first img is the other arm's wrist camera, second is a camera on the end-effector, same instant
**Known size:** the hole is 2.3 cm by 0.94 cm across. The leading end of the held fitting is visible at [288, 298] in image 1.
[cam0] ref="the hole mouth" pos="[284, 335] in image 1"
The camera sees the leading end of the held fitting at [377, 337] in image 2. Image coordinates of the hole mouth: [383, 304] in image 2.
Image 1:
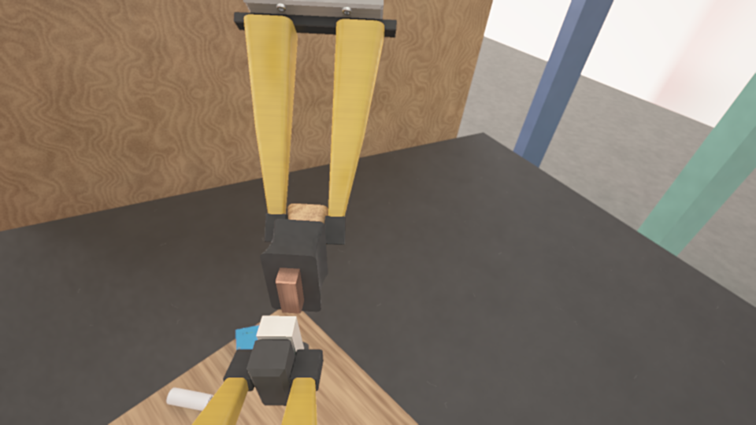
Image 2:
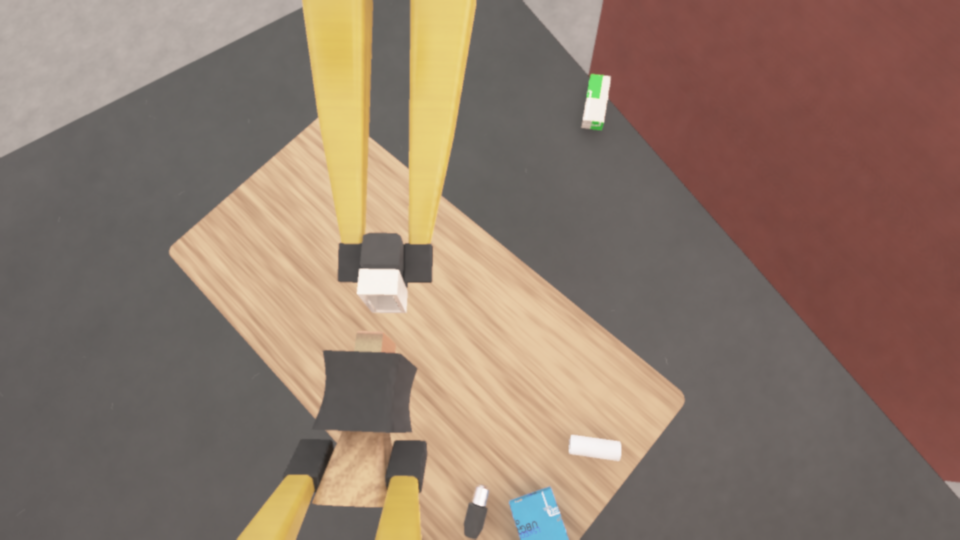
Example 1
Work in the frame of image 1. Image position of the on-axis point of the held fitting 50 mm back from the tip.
[309, 225]

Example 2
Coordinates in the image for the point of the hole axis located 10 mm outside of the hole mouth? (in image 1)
[289, 315]

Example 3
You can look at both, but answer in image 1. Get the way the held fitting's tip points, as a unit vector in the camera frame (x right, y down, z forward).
[-0.04, 0.63, -0.78]

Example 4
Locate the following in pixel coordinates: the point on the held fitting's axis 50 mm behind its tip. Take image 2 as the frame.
[359, 494]

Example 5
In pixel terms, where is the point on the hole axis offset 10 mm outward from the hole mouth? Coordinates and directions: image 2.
[381, 330]

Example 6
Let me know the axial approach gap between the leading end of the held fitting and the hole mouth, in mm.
13.9 mm

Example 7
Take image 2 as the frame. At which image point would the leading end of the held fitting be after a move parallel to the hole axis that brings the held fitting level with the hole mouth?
[380, 299]

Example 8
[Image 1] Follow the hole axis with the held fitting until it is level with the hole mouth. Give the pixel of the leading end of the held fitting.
[281, 325]

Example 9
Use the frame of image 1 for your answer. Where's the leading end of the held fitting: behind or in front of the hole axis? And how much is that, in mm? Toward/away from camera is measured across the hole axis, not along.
in front, 6.5 mm

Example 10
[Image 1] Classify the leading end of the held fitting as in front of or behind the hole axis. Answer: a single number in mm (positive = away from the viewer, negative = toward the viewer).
-6.5

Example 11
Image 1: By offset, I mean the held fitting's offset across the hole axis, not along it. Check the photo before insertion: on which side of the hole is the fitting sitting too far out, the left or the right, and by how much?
The left, 2.2 mm

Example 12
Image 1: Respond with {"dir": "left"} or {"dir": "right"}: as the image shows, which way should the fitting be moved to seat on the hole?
{"dir": "right"}

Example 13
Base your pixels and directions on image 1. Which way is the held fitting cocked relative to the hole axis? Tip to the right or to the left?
left

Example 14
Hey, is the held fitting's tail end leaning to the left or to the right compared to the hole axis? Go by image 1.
right

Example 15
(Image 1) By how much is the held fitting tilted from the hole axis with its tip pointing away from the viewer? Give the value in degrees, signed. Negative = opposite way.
1

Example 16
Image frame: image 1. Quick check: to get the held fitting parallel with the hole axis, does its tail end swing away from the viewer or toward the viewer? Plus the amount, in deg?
away, 1°
